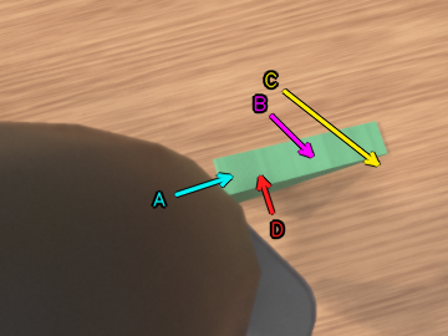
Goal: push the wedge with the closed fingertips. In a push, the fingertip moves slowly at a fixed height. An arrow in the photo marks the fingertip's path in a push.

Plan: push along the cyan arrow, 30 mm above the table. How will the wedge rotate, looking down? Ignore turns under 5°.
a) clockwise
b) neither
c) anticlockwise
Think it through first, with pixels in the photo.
The push goes from (176, 194) to (230, 177).
In the photo, it goes mostly right.
The center of mass is at (282, 166). Projected to the push's height, it's at (280, 161).
The push's line passes through the center of mass.
Pushing right, through the center of mass, slides it with almost no turn.
Answer: b
